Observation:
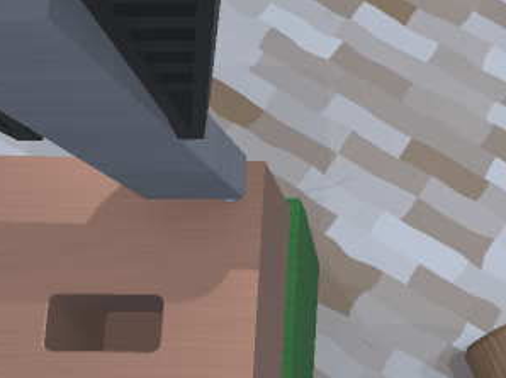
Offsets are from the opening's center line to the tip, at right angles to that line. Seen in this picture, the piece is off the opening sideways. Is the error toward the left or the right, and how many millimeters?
Toward the right, 14.3 mm
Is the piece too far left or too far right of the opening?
right
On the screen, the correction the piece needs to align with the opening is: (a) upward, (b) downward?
(b) downward
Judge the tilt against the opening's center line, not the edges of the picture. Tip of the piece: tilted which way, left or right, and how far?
4° to the right
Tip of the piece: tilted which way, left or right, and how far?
4° to the right
